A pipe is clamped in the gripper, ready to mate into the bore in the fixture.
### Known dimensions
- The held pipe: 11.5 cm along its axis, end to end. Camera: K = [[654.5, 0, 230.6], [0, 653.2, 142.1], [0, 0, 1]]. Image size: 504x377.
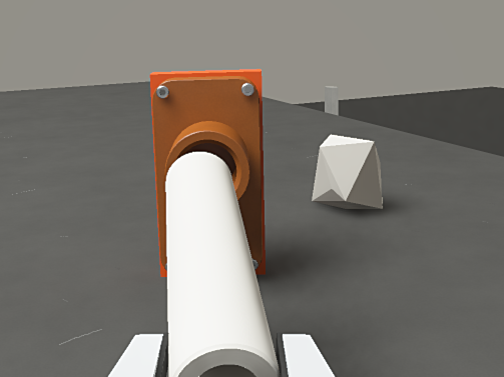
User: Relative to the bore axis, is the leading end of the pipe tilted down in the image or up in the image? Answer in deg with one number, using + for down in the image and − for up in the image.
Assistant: -9.7
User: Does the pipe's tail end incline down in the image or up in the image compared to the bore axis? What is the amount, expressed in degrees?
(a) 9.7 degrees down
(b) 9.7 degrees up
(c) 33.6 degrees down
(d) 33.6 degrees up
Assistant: a
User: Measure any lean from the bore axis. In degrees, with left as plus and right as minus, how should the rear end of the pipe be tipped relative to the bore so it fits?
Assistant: +5.7°
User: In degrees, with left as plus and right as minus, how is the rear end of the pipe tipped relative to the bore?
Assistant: -5.7°
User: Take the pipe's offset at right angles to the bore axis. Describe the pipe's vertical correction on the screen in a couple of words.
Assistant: Move it down
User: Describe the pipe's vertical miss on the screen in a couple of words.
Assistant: Too far up
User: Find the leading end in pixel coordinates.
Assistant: [199, 182]
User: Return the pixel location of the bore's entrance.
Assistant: [207, 172]
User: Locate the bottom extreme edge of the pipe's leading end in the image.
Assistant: [199, 212]
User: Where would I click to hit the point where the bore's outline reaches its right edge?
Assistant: [236, 172]
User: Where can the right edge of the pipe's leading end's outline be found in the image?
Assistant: [231, 181]
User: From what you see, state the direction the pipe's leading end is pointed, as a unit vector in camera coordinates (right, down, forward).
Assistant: [-0.10, -0.36, 0.93]
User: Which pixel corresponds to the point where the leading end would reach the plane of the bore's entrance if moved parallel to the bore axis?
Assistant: [203, 161]
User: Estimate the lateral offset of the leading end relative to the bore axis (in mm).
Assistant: 6 mm
